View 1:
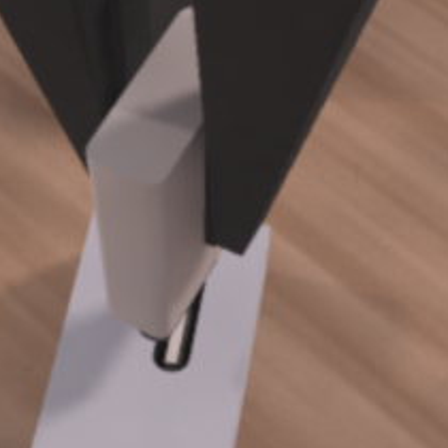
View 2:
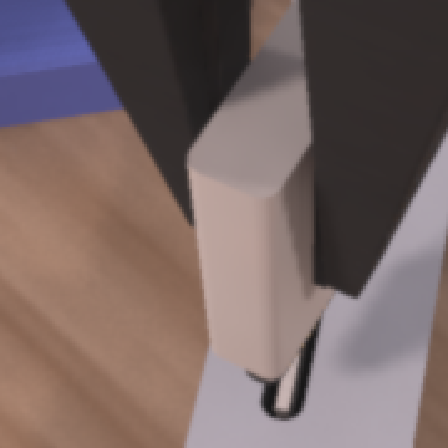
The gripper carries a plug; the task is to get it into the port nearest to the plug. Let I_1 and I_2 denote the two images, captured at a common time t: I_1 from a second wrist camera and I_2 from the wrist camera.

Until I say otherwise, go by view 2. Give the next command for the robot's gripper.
Turn the plug 17.7° anticlockwise, as seen from its rear end. Then guide it straight in.
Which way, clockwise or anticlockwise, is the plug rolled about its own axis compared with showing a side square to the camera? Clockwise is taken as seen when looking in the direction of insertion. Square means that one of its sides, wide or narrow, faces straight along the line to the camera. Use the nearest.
clockwise
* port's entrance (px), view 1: [179, 317]
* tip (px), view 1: [178, 290]
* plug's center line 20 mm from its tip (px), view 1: [176, 217]
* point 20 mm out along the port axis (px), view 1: [177, 250]
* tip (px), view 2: [291, 325]
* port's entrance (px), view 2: [292, 356]
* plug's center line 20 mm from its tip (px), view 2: [290, 238]
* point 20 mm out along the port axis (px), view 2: [290, 277]
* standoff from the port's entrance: 8 mm
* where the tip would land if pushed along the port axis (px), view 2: [292, 356]
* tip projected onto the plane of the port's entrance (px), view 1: [179, 317]
